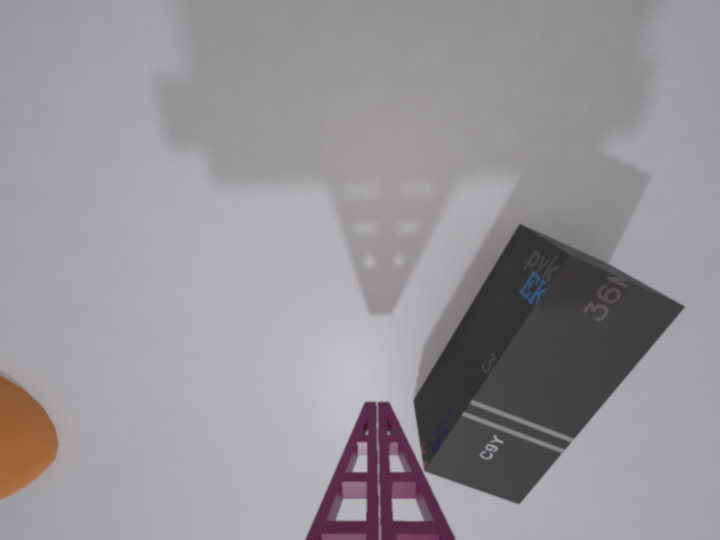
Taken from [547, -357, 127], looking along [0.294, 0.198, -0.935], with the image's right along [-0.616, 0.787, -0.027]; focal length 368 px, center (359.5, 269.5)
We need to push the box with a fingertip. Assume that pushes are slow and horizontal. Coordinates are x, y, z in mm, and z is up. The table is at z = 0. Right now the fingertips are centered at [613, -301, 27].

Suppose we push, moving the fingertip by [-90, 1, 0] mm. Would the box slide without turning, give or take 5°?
Yes.
